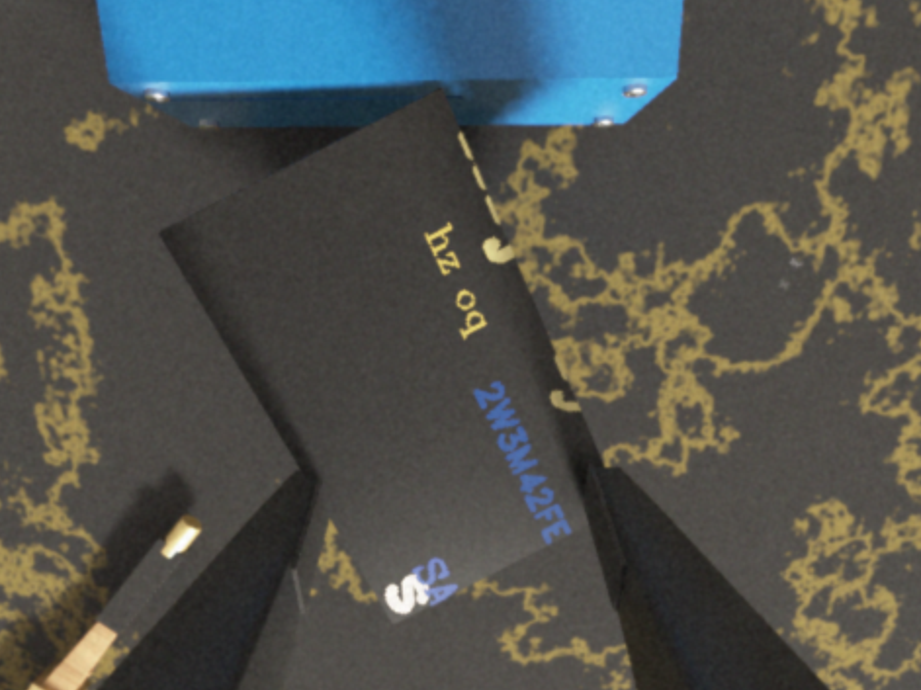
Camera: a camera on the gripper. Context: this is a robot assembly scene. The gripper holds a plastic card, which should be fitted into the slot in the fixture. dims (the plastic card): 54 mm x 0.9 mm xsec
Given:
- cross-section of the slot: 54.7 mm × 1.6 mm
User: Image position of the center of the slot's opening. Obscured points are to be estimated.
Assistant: (315, 98)
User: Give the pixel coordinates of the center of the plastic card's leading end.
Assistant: (299, 159)
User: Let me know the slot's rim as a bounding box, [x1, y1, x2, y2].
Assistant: [171, 96, 458, 101]
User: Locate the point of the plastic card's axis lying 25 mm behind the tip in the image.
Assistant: (369, 296)
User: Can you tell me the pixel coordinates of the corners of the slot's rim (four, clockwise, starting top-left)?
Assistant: (171, 98), (458, 96), (458, 98), (174, 101)
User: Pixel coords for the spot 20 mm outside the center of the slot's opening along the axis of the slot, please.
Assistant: (323, 213)
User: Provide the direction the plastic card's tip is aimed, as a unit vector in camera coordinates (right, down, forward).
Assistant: [-0.43, -0.85, -0.30]
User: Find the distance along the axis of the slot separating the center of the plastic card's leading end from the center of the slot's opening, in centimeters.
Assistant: 1.26
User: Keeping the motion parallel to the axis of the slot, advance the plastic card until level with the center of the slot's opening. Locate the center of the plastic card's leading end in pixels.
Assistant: (293, 75)
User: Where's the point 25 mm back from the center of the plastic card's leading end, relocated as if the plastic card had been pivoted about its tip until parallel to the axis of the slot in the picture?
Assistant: (311, 310)
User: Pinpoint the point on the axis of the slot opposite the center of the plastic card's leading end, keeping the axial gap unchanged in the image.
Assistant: (320, 172)
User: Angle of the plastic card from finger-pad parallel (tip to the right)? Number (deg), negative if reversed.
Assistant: -25
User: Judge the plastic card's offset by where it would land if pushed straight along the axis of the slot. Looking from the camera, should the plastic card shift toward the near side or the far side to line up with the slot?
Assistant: Far side
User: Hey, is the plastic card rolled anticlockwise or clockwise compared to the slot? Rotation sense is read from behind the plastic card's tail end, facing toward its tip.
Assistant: Clockwise
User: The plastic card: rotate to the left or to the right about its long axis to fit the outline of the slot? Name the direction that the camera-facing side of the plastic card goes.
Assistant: Left
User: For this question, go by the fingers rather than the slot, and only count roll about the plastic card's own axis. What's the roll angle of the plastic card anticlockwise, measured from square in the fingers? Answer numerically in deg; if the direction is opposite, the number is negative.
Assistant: -9
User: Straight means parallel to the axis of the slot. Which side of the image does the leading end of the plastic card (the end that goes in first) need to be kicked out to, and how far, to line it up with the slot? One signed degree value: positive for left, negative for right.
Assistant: -25°
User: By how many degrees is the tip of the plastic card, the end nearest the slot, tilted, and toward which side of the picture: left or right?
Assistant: 25° to the left
